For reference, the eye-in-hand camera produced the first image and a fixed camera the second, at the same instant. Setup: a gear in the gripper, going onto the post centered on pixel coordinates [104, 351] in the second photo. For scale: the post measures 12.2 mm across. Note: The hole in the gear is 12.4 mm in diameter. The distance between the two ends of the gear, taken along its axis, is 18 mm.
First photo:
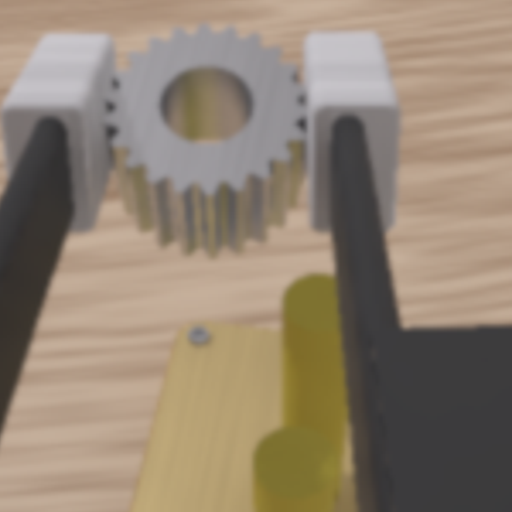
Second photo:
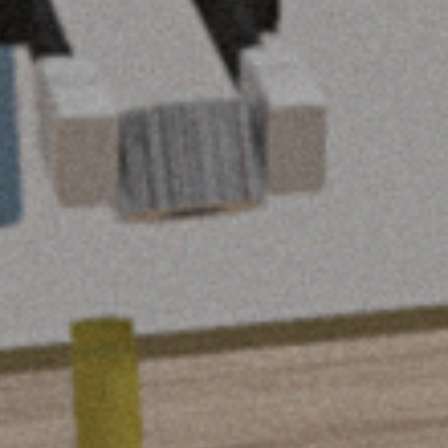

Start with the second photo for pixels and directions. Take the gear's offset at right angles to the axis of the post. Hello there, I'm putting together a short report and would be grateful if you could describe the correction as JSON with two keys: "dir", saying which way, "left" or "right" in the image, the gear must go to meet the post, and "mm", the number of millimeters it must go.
{"dir": "left", "mm": 17.0}
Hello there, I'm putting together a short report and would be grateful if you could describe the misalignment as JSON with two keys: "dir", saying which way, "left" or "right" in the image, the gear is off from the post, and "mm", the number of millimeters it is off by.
{"dir": "right", "mm": 17.0}
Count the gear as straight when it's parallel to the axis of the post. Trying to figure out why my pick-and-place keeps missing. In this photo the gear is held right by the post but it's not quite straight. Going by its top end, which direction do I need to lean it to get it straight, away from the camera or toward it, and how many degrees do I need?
Toward the camera, 15°
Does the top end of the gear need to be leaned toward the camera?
Yes
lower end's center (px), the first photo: [209, 175]
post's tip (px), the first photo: [319, 301]
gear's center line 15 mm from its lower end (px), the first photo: [207, 118]
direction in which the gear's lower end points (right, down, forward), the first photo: [-0.01, 0.57, 0.82]
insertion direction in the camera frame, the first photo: [0.02, 0.76, 0.64]
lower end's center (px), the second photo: [192, 212]
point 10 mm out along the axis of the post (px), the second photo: [101, 297]
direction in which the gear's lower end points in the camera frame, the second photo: [0.12, 0.99, 0.01]
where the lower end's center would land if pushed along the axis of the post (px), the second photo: [198, 348]
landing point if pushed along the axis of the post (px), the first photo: [216, 284]
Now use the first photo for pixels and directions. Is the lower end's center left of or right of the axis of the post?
left
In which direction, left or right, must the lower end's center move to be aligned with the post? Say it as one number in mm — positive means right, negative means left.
16.6
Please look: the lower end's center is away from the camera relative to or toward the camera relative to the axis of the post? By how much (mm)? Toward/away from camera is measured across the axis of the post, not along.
away, 3.8 mm
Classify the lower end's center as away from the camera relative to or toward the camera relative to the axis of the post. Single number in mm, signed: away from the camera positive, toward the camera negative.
3.8
